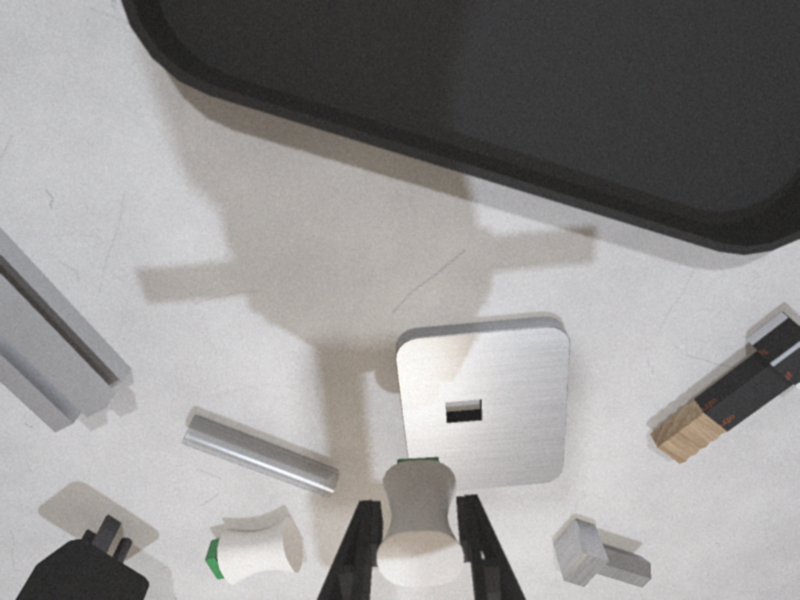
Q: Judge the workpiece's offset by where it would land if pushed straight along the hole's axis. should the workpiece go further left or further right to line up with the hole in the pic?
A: further right
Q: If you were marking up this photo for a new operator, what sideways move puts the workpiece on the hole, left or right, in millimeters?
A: Right, 15.7 mm
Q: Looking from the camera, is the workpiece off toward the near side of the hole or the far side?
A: Near side
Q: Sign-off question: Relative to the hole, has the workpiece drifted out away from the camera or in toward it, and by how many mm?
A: In toward the camera, 3.7 mm
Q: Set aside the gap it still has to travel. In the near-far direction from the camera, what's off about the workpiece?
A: It's too near the camera.
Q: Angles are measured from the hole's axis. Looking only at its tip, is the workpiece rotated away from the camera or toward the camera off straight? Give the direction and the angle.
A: Away from the camera, 6°
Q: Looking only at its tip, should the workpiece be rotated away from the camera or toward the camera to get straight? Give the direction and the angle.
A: Toward the camera, 6°
